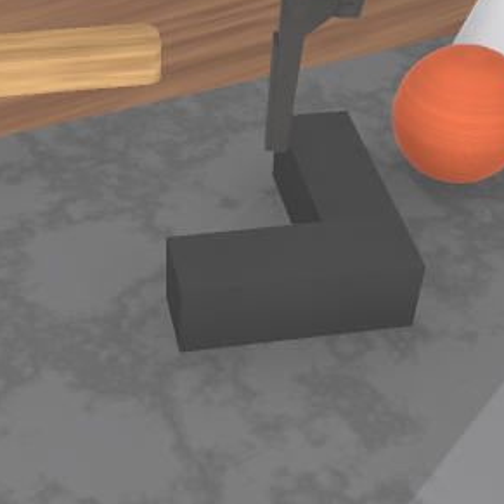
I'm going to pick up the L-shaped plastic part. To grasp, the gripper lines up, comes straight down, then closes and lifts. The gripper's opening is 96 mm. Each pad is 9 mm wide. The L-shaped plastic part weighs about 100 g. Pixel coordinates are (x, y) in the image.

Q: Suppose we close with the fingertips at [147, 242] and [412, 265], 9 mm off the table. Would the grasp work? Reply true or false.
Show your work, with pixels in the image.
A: Way in: clear.
The fingers overlap it by 19 mm from their tips.
Width at the pads: 29 mm
Once gripped, the pads press on it about 10° from head-on.
Weight: about 100 g
Center of mass: [309, 240], 16 mm horizontally from the middle of where it's gripped
The pads can hold that.
Answer: true
